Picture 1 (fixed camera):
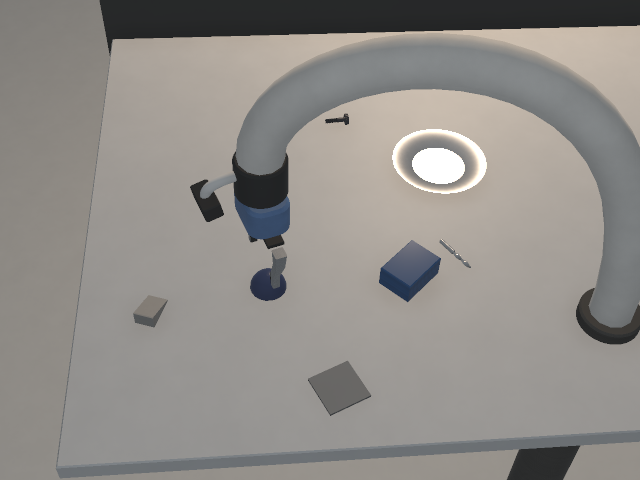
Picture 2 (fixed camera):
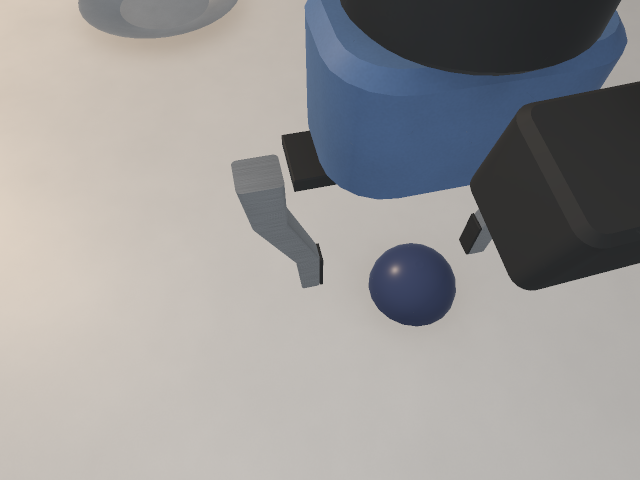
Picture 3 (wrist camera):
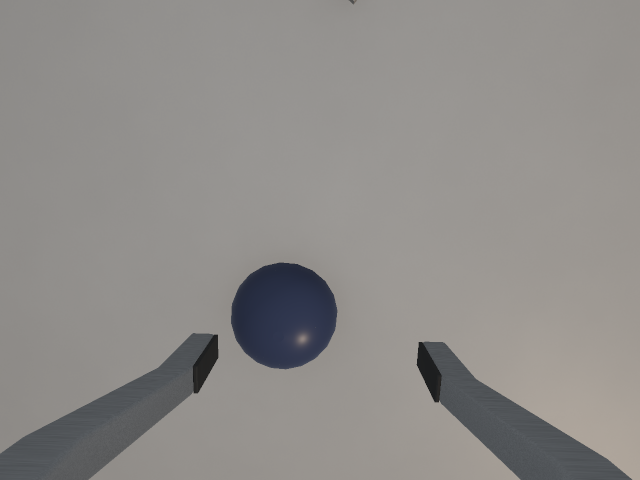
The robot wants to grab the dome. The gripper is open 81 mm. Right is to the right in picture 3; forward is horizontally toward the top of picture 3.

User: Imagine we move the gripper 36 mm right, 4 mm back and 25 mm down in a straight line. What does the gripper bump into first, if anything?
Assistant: The dome
